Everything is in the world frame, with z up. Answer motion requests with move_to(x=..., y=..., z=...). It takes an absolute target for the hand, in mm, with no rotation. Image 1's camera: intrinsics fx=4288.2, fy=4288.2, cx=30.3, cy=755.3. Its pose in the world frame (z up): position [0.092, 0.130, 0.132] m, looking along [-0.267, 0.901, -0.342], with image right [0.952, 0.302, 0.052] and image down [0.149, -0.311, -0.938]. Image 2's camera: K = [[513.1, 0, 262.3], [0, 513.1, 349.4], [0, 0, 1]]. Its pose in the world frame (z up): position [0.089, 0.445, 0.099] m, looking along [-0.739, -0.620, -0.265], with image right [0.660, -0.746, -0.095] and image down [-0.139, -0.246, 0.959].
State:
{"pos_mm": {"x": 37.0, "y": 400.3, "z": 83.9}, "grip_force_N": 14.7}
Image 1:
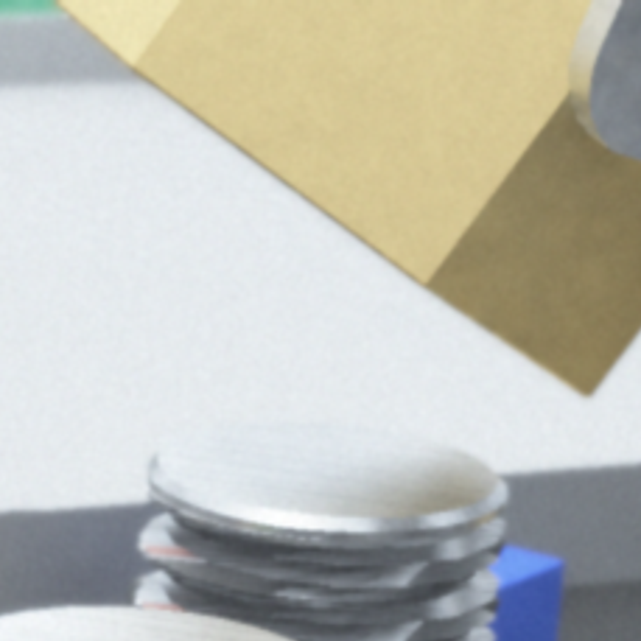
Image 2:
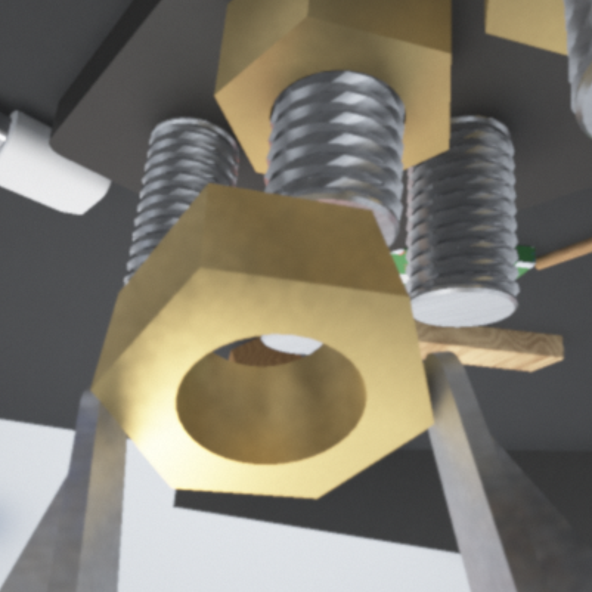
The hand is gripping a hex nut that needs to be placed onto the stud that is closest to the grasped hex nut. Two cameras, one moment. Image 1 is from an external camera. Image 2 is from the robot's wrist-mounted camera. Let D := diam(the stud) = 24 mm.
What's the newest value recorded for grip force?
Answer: 14.7 N
